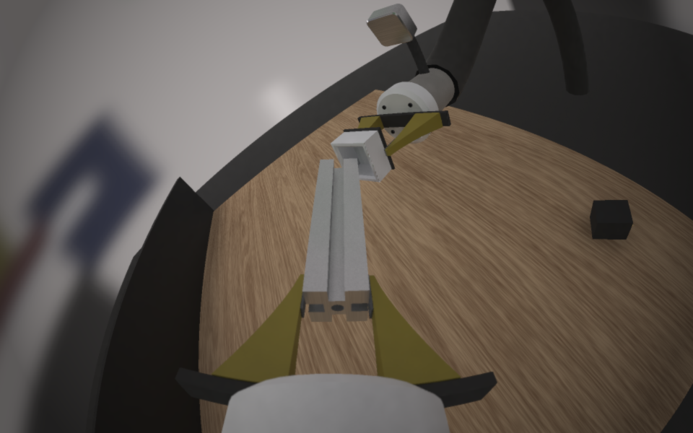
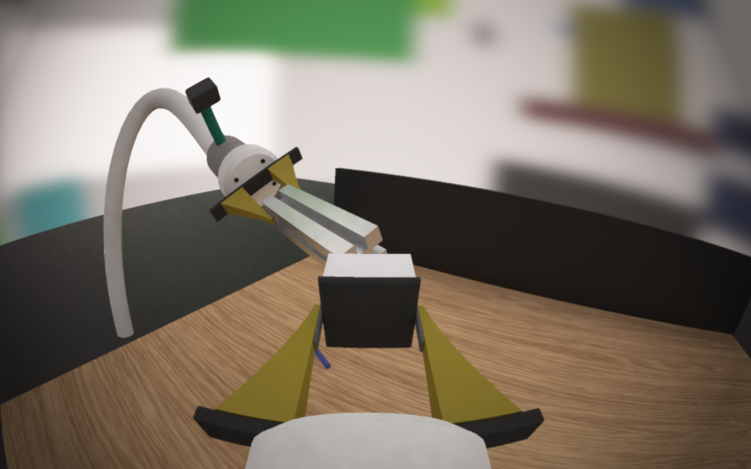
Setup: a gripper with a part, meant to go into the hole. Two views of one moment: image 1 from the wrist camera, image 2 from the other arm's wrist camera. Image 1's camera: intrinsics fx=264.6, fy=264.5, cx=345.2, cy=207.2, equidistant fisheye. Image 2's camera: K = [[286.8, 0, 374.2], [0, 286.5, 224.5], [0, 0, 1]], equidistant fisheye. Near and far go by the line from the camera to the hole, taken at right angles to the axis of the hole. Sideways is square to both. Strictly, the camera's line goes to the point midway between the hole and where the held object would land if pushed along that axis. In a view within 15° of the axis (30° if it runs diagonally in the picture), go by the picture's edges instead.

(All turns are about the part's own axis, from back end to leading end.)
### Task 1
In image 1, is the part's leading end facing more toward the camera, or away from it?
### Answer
Away

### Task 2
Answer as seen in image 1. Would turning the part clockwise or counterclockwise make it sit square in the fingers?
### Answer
Clockwise

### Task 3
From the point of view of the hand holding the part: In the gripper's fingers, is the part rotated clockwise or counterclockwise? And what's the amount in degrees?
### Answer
4 deg counterclockwise

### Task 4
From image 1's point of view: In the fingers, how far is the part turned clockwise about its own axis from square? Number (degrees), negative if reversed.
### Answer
-4

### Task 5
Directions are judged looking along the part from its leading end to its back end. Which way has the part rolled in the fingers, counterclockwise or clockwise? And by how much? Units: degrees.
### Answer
4 deg clockwise
